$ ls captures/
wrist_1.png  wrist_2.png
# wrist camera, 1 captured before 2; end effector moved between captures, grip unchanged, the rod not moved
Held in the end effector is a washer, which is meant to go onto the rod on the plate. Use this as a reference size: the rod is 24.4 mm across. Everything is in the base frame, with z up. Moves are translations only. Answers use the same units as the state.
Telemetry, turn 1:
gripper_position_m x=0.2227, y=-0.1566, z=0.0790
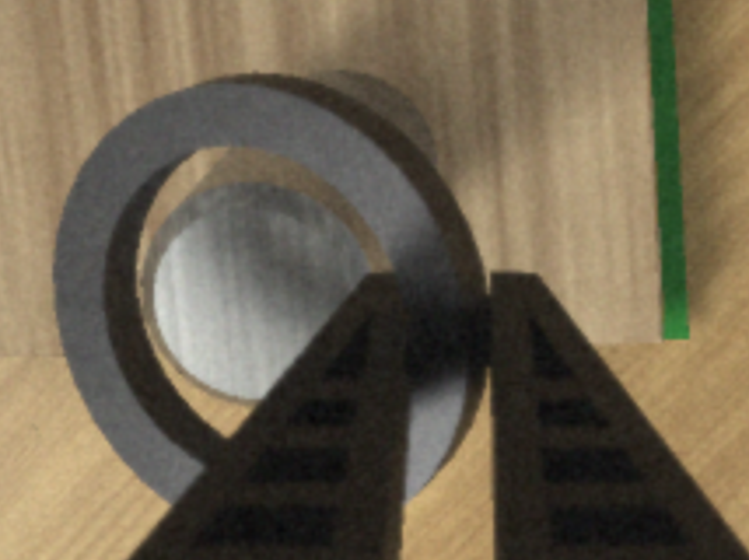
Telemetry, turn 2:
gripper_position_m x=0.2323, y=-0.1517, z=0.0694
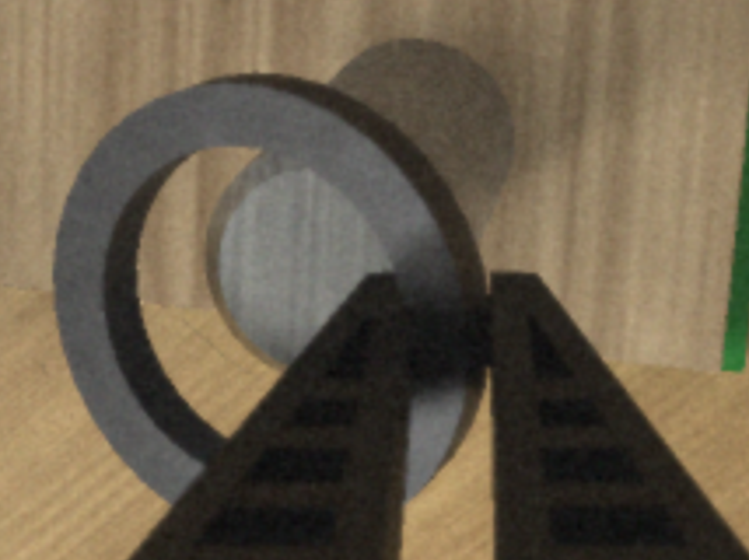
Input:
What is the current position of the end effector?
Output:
x=0.2323, y=-0.1517, z=0.0694
